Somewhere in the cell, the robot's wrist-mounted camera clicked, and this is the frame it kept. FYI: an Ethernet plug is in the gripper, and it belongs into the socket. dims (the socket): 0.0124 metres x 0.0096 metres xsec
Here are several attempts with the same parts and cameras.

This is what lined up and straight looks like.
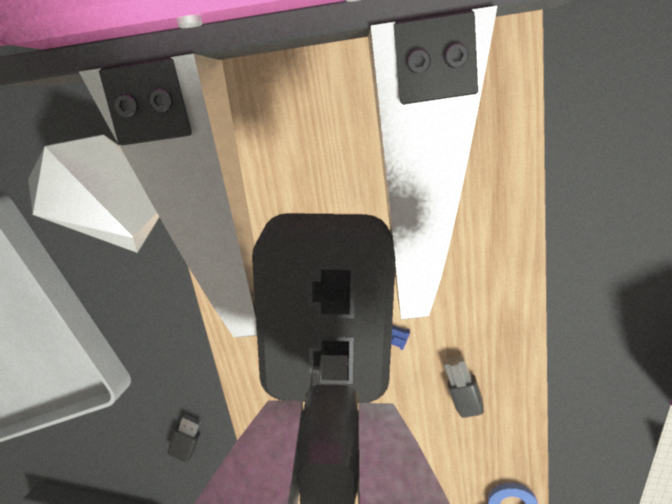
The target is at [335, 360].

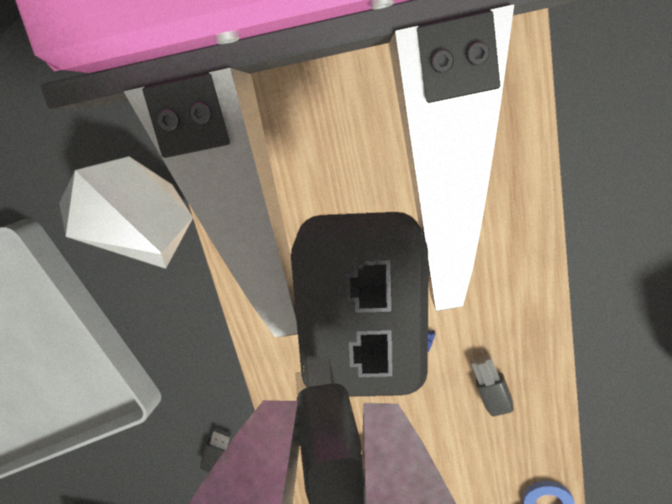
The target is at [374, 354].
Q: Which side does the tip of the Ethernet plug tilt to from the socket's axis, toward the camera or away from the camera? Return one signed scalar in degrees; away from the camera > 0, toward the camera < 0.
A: 1
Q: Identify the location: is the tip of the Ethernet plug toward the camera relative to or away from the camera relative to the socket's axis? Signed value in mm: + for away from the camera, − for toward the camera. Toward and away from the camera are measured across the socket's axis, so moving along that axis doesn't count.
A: 0.5
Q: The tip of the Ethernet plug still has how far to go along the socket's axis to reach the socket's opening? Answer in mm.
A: 11.3 mm

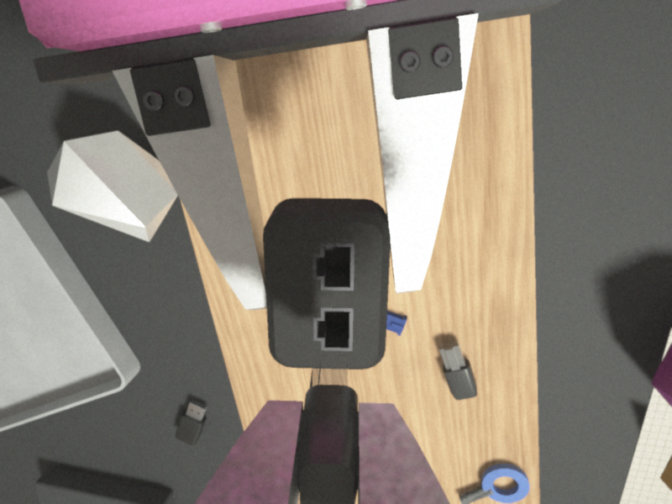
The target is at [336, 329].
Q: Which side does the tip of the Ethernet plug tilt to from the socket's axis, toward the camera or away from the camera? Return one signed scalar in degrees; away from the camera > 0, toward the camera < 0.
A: 0
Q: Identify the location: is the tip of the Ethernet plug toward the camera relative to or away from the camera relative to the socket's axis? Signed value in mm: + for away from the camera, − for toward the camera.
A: 0.0
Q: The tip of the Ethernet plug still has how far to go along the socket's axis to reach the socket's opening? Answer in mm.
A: 22.4 mm

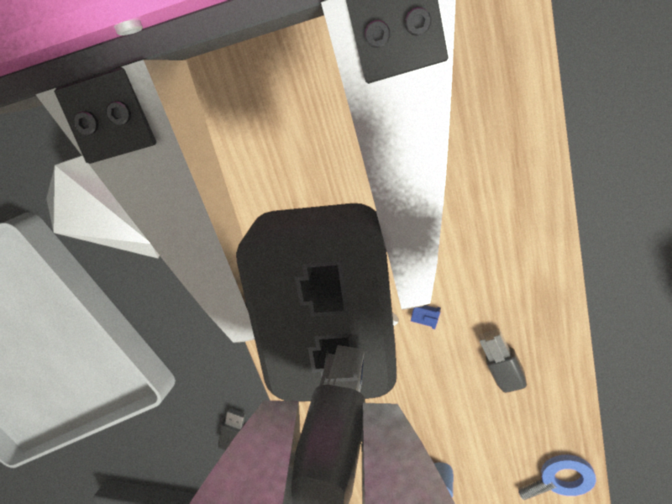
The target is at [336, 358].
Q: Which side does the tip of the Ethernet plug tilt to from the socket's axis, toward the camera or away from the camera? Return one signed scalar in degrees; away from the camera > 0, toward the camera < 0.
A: -8
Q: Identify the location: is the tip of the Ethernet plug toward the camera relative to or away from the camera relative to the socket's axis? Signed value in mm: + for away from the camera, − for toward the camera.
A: -0.6
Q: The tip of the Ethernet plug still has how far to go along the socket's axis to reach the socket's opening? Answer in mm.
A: 2.3 mm

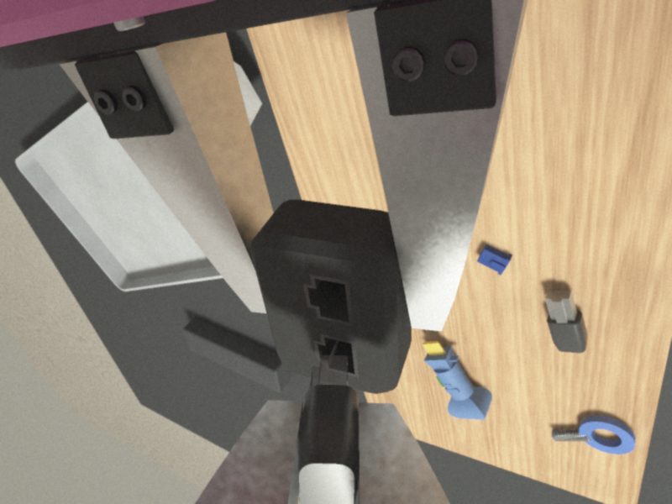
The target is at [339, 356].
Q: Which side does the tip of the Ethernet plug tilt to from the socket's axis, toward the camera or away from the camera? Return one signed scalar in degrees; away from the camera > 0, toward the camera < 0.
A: 24
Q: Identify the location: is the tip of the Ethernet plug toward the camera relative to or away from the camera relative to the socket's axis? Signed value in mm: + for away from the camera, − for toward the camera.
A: 1.5
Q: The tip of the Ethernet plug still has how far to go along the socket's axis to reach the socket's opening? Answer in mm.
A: 4.8 mm

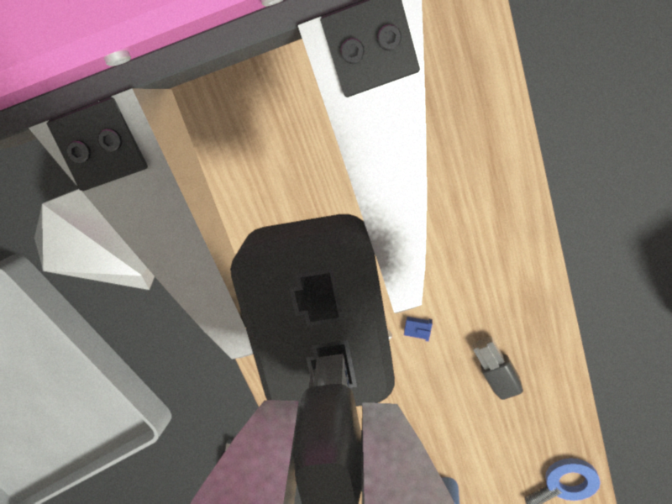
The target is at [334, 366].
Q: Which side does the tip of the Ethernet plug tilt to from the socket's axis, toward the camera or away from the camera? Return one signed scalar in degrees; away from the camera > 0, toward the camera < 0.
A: 0
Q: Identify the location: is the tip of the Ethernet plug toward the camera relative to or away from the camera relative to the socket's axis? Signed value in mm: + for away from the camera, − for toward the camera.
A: 0.0
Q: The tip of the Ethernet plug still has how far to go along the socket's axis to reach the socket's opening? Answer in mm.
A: 3.7 mm

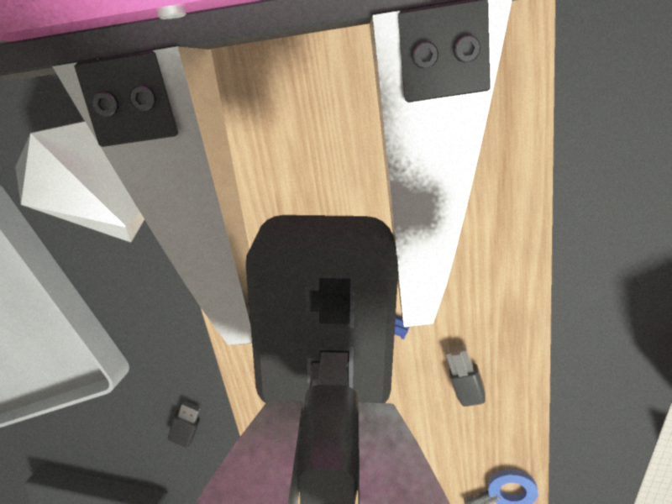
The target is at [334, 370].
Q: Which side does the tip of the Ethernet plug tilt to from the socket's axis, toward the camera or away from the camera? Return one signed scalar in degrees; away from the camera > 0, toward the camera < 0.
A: 0
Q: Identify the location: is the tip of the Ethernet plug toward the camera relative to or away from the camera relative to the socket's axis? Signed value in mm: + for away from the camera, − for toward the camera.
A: 0.0
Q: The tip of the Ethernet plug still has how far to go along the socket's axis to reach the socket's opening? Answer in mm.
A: 0.2 mm

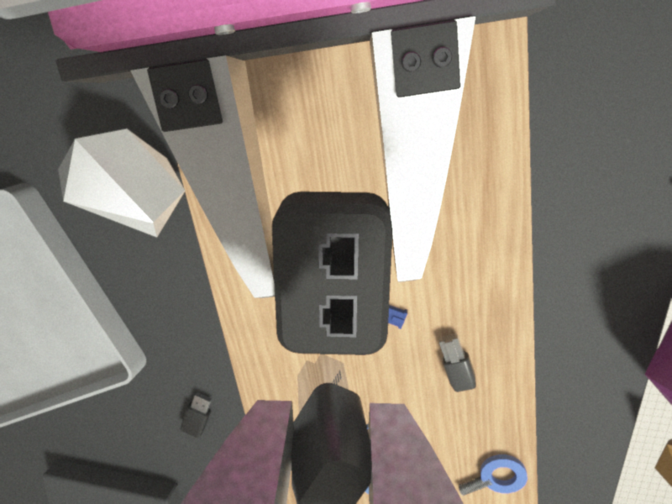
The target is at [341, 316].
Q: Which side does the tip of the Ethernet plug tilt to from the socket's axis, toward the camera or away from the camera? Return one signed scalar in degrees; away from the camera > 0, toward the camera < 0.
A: 1
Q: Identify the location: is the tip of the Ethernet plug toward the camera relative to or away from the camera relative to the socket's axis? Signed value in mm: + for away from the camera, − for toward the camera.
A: 0.4
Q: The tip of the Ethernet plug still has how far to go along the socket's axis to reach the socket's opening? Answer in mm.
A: 30.7 mm
